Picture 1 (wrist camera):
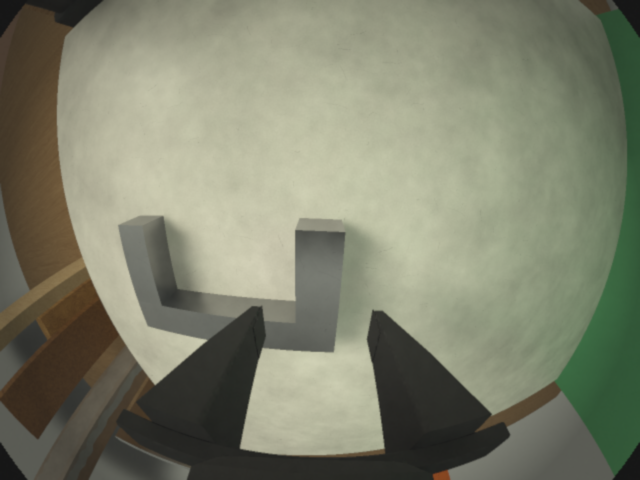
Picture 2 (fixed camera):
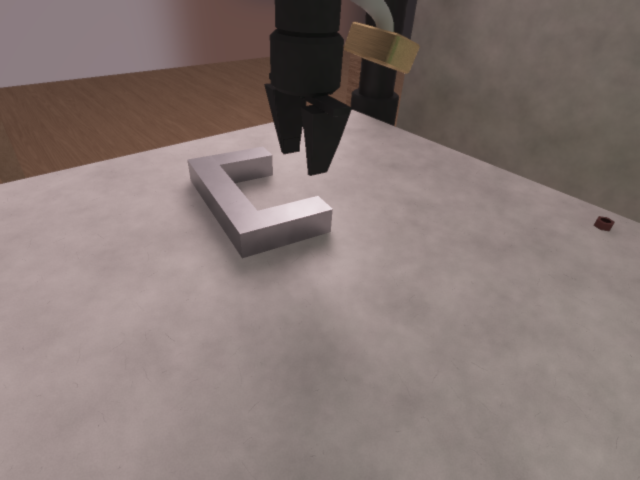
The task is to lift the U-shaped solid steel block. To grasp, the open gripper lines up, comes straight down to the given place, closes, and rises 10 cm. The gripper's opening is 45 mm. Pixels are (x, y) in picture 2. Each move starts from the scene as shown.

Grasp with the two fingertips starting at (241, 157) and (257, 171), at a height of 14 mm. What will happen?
It swings in the fingers, since they grip too far from its center of mass.

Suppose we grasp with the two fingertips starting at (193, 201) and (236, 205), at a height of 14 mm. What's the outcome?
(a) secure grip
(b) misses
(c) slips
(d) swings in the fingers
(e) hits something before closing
e

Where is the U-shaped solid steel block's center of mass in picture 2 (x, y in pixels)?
(243, 195)
